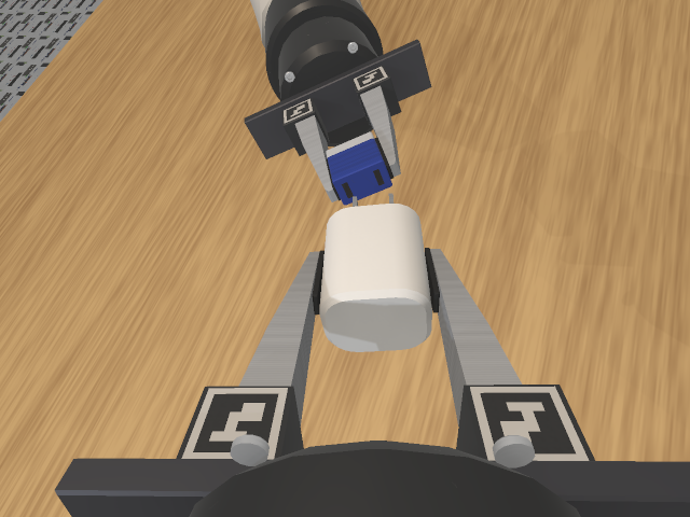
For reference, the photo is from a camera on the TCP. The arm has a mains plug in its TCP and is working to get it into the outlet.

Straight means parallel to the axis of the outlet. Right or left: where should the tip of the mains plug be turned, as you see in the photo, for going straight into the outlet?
left

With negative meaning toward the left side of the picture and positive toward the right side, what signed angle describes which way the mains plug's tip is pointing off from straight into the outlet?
+10°

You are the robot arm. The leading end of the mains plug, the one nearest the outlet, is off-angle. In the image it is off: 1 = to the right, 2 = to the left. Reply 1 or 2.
1

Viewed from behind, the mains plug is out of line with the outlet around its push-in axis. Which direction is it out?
Clockwise

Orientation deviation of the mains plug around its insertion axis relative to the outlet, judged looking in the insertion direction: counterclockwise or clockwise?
clockwise

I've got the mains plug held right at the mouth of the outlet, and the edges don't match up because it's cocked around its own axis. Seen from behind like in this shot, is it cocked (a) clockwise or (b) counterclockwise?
a

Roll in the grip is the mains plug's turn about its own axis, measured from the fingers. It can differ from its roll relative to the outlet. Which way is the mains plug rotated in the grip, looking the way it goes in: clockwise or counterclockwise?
counterclockwise

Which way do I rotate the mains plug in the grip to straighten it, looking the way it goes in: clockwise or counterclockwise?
clockwise

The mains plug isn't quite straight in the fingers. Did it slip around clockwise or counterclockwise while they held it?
It slipped around counterclockwise, 4 degrees.

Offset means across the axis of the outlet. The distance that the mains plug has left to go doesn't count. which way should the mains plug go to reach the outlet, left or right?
left
